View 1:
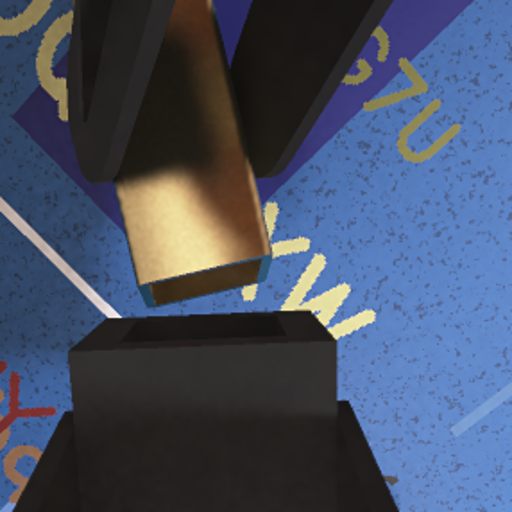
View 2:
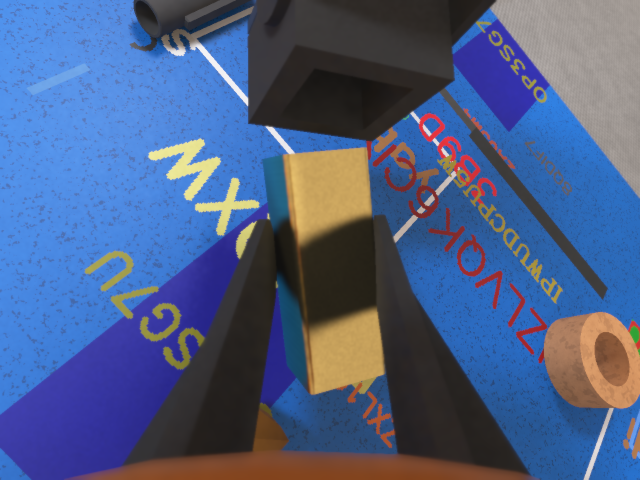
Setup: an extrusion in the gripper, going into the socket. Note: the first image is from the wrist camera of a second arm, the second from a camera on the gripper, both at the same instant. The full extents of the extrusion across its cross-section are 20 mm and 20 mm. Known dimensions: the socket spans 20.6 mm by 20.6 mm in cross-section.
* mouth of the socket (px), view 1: (204, 327)
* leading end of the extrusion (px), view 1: (205, 283)
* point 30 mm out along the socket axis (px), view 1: (194, 87)
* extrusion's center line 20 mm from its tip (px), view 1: (176, 157)
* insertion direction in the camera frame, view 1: [0.05, 0.96, 0.26]
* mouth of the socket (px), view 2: (342, 103)
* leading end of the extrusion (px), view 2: (312, 153)
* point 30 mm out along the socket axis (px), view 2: (348, 249)
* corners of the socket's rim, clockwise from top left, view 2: (314, 68), (414, 88), (363, 130), (278, 117)
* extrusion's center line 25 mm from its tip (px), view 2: (322, 257)
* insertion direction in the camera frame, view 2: [-0.03, -0.99, 0.16]
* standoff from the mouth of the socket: 4.5 mm
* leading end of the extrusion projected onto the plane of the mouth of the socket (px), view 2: (311, 135)
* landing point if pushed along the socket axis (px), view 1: (207, 313)
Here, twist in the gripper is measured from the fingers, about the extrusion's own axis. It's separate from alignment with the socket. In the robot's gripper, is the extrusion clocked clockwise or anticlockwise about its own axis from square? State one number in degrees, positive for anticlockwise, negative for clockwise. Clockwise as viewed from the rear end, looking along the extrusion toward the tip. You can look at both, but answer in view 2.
-23
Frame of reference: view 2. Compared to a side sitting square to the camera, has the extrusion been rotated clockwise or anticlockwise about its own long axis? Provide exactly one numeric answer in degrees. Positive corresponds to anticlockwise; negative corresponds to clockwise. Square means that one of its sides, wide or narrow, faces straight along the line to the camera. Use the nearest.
-20
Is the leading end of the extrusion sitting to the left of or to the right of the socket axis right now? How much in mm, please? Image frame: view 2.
7.0 mm left
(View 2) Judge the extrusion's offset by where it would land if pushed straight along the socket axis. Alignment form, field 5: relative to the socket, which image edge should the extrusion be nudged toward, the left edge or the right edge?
Right edge
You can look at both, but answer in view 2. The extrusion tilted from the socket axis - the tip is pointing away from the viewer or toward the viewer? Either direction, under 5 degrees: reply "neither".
toward
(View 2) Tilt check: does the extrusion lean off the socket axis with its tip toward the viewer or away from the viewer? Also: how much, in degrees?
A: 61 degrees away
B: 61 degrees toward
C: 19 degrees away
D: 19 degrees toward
D
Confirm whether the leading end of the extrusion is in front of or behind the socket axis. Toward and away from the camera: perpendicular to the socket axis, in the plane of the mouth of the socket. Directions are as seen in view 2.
behind
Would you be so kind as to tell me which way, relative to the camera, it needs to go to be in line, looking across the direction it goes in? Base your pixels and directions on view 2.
Toward the camera
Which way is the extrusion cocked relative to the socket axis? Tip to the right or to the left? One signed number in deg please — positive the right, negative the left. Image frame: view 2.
-4
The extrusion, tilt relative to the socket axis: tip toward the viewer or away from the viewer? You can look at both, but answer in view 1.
toward
